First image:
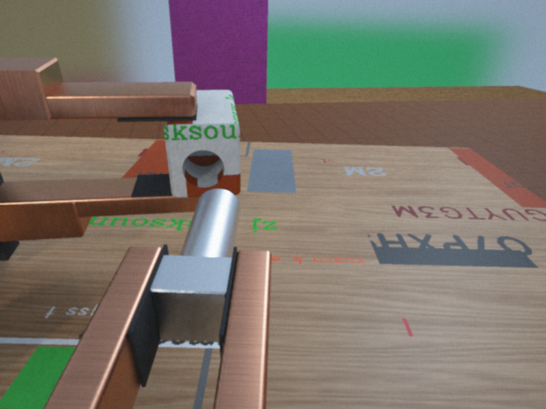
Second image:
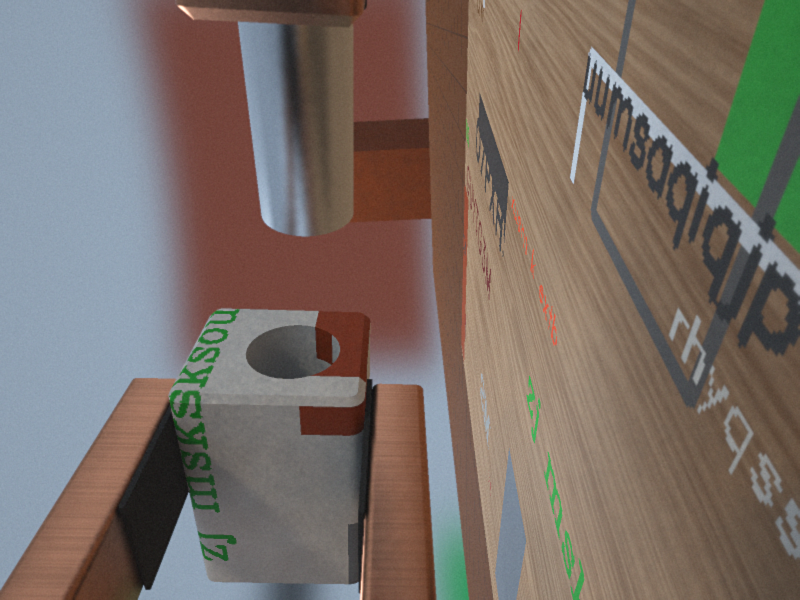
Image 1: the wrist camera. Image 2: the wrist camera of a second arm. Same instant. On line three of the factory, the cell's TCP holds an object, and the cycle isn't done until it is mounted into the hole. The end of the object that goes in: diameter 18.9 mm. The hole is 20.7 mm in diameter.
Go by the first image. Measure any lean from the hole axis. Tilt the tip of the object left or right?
Left

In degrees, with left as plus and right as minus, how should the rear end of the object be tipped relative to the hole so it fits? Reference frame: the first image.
-10°

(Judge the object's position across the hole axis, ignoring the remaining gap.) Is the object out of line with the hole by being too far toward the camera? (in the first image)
No

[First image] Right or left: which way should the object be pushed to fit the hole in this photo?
It should be pushed to the left.

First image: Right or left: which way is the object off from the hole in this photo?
It's off to the right.

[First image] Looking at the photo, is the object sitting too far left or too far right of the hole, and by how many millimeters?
Too far right, 7 mm
